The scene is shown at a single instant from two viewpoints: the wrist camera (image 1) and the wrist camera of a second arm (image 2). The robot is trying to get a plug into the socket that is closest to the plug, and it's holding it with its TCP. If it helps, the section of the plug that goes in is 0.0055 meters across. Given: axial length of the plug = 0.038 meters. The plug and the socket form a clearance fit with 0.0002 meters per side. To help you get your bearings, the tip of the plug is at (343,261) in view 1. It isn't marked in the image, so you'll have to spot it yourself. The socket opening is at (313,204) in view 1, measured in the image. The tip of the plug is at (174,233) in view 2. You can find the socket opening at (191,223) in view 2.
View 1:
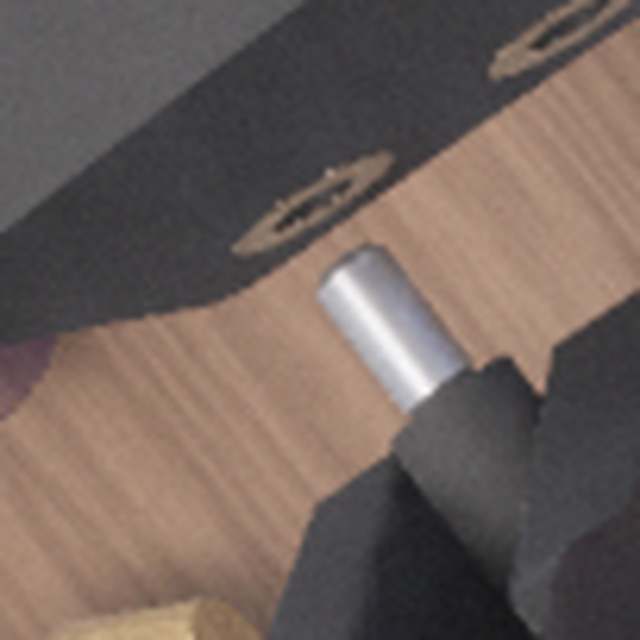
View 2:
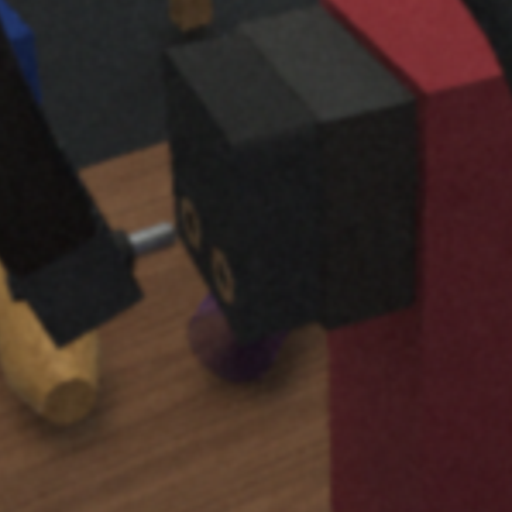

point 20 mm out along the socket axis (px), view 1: (485,478)
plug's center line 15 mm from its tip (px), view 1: (487,450)
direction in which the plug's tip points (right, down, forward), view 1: [-0.61, -0.79, 0.01]
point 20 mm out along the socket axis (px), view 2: (102,246)
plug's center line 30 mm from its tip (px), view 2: (43,277)
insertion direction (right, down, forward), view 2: [0.94, -0.19, 0.29]
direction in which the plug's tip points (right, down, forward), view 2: [0.90, -0.23, 0.37]
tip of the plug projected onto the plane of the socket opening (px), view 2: (189,229)
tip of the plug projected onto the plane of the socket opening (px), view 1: (313,213)

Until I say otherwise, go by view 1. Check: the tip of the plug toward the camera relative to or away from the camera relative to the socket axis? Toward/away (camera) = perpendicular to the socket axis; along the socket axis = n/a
away

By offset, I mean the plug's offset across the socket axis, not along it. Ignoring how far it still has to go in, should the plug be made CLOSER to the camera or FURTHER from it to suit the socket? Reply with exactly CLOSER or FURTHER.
CLOSER

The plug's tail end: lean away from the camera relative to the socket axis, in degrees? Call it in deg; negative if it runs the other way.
-1.6

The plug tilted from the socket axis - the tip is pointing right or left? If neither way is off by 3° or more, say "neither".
left
